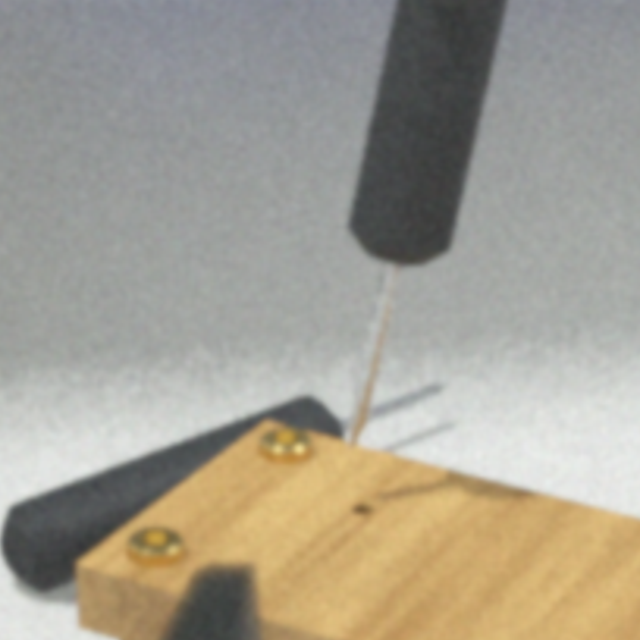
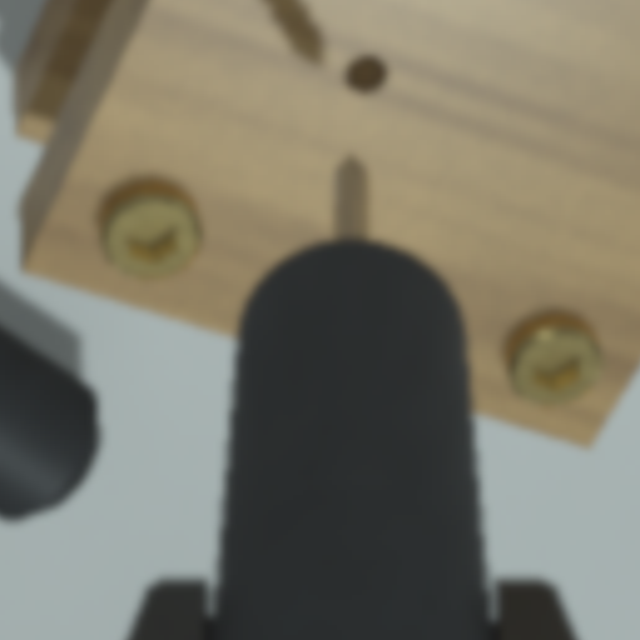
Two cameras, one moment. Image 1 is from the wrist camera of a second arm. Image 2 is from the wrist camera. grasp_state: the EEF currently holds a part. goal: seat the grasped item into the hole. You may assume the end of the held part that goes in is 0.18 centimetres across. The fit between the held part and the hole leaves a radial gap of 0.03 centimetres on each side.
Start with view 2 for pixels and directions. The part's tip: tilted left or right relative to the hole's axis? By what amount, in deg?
right, 5°
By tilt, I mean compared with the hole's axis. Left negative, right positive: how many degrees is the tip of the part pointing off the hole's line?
5°
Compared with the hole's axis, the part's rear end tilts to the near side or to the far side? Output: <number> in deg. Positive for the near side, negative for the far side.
11
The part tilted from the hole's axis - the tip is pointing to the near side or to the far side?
far side
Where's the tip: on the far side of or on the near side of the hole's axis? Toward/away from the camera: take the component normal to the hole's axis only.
far side
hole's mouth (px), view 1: (363, 509)
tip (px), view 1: (351, 449)
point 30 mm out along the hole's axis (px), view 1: (371, 233)
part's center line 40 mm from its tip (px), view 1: (437, 67)
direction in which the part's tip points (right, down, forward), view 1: [-0.22, 0.94, 0.25]
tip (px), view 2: (351, 155)
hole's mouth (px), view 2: (366, 74)
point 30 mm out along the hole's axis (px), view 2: (450, 410)
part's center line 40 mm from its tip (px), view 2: (351, 536)
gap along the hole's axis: 6 mm
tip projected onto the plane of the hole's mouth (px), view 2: (338, 98)
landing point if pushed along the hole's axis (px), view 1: (350, 502)
